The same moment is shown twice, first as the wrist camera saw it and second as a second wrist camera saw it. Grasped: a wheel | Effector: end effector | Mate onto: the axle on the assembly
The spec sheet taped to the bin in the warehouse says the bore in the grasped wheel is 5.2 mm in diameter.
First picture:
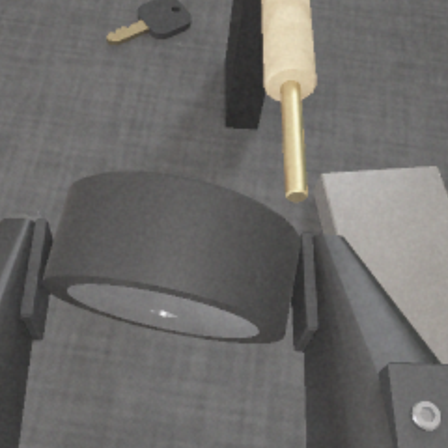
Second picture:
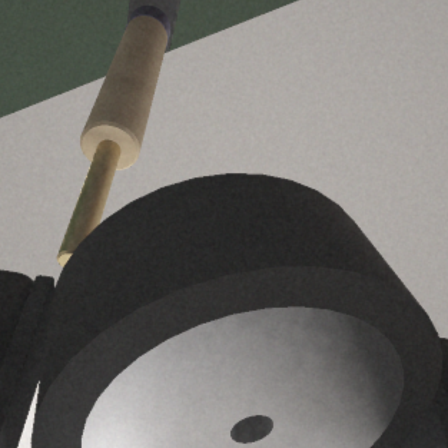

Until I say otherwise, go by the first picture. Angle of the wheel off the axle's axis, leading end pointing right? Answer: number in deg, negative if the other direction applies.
+11

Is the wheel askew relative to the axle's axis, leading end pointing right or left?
Right

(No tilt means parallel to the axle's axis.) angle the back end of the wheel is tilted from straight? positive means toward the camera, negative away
-11°

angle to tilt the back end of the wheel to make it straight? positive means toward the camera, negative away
+11°

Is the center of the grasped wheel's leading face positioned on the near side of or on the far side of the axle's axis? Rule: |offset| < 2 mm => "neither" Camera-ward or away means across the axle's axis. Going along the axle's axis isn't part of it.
neither

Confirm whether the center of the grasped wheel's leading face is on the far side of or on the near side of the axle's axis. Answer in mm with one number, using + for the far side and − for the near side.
-1

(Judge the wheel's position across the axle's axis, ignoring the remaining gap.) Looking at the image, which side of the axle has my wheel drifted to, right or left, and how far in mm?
Left, 23 mm

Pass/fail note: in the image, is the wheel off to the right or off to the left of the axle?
Off to the left
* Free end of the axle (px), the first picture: [296, 197]
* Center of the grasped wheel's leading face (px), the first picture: [184, 221]
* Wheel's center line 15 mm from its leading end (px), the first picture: [168, 292]
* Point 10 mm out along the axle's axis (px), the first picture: [299, 238]
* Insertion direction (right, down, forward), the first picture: [0.02, -0.89, 0.46]
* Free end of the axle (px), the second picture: [71, 262]
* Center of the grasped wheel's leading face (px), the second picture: [220, 313]
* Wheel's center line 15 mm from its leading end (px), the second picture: [243, 397]
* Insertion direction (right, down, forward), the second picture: [0.00, -0.68, 0.74]
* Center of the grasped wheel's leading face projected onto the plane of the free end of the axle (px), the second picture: [220, 280]
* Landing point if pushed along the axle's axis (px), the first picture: [185, 195]
